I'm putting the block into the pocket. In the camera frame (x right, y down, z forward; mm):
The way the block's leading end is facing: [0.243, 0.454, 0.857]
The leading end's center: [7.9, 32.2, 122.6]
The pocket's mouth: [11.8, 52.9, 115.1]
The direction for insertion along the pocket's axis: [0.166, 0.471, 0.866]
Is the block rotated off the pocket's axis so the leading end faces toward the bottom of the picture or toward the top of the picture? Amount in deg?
up, 1°

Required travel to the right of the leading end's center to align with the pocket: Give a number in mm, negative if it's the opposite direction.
3.3

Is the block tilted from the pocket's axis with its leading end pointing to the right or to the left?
right

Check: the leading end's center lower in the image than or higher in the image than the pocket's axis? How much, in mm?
higher, 21.9 mm
